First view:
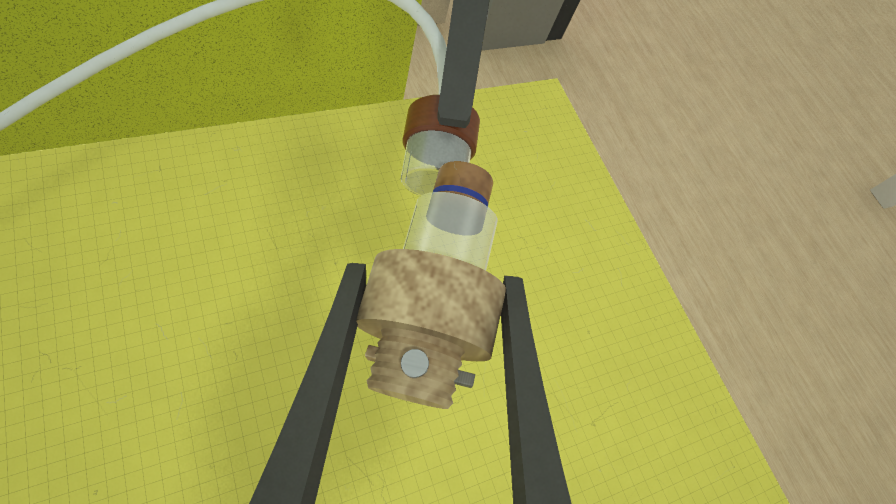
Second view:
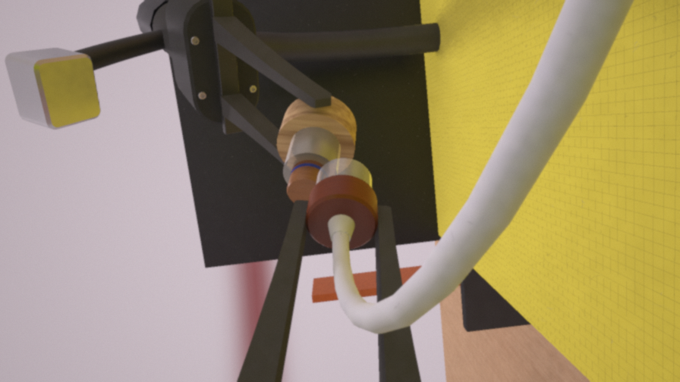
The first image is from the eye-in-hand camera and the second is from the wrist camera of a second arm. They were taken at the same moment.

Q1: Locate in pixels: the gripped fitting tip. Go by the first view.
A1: (466, 175)
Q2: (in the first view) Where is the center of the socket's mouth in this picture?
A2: (433, 184)
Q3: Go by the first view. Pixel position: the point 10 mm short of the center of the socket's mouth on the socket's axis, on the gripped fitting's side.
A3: (428, 215)
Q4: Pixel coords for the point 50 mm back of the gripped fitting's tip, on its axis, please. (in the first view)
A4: (418, 360)
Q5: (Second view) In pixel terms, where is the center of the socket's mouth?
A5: (344, 180)
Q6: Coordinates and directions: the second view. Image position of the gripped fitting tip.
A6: (306, 193)
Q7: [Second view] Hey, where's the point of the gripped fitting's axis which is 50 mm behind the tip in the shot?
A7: (320, 121)
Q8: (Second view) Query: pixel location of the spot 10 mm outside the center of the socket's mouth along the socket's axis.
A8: (345, 165)
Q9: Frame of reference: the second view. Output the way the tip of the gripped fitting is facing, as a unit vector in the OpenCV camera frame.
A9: [-0.07, 0.66, -0.74]
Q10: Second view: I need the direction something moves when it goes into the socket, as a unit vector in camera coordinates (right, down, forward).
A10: [-0.05, 0.58, -0.81]
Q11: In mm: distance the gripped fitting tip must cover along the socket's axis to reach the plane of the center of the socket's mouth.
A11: 3.2 mm
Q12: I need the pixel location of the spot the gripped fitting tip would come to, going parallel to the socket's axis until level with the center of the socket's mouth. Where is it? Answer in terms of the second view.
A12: (305, 198)
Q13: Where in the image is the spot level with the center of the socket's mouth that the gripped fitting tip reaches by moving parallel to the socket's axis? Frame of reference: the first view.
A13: (467, 165)
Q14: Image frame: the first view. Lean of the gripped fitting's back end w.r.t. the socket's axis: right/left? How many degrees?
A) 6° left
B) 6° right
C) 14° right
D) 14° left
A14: A
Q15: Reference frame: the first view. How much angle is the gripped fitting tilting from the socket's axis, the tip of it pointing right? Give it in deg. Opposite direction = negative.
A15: 6
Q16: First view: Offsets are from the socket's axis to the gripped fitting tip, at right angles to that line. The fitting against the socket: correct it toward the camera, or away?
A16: away
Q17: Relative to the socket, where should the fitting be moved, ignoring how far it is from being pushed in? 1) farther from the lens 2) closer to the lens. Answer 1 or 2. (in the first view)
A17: 1
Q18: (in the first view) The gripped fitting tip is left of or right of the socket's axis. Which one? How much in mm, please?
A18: right, 8.8 mm
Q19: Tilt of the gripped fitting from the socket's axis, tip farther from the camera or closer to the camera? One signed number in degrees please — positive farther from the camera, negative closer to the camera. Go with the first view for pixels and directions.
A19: -1
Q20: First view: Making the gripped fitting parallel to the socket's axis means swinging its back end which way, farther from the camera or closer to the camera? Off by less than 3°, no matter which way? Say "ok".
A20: ok
